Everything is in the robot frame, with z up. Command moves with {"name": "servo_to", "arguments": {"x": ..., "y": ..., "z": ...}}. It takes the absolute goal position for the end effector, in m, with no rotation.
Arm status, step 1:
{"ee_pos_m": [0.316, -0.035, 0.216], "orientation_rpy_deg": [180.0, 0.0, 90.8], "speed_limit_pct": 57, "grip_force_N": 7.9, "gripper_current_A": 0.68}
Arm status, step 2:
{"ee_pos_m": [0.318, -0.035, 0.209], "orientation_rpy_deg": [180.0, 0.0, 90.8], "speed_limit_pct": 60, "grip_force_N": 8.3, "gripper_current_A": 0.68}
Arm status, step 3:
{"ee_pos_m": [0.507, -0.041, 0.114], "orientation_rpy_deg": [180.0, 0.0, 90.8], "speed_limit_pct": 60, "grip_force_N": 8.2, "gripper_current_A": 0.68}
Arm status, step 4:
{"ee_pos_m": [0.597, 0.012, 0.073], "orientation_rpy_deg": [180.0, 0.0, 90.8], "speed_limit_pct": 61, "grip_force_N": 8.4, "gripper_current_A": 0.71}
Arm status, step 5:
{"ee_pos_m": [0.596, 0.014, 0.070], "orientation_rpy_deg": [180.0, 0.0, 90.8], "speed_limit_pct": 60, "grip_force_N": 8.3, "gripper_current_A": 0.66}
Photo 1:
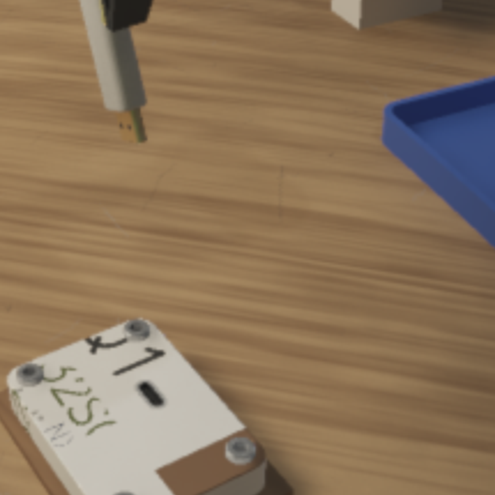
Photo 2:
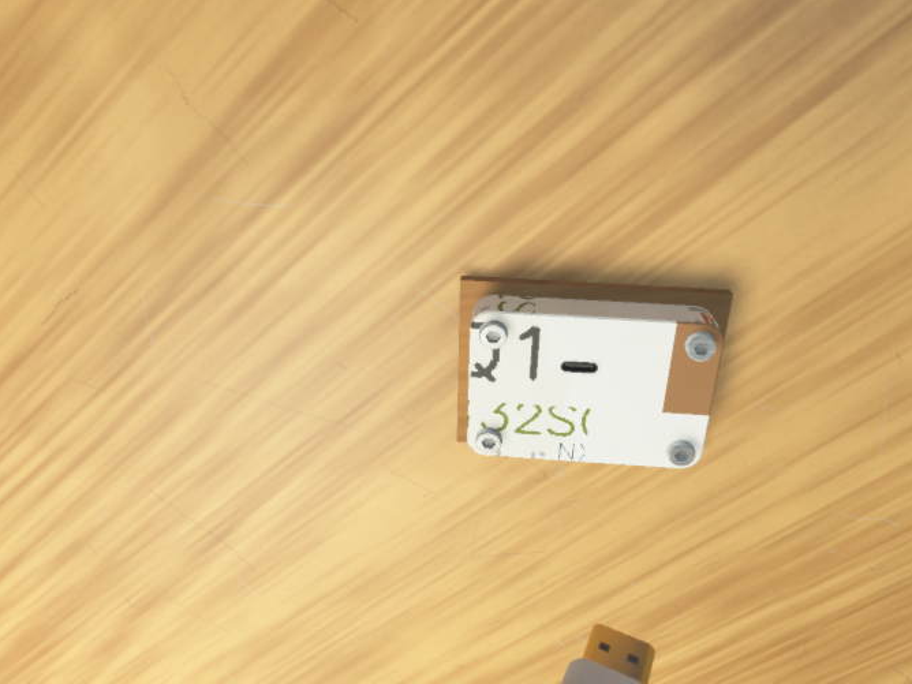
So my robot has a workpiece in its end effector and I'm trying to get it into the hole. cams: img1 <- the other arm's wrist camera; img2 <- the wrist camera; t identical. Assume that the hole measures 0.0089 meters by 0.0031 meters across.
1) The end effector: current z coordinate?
0.070
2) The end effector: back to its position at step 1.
{"name": "servo_to", "arguments": {"x": 0.316, "y": -0.035, "z": 0.216}}
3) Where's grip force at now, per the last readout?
8.3 N
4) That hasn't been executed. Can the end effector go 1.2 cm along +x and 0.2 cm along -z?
{"name": "servo_to", "arguments": {"x": 0.608, "y": 0.014, "z": 0.068}}
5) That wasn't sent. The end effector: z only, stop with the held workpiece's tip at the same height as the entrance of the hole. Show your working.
Now at [0.596, 0.014, 0.070]
Move by [0.000, 0.000, -0.071]
x: 0.596 + 0.000 = 0.596
y: 0.014 + 0.000 = 0.014
z: 0.070 - 0.071 = -0.001
Answer: {"name": "servo_to", "arguments": {"x": 0.596, "y": 0.014, "z": -0.001}}
